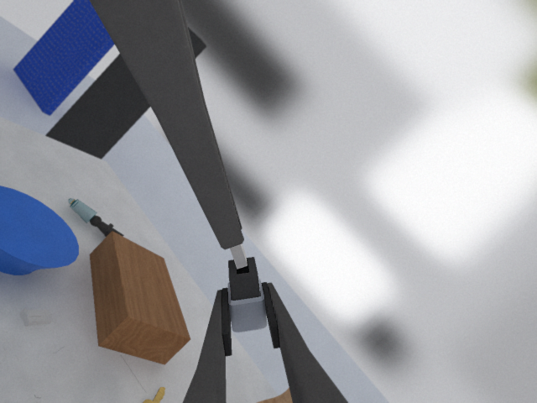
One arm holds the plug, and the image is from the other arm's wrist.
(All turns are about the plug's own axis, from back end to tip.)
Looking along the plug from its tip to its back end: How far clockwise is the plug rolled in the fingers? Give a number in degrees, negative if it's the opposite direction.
0
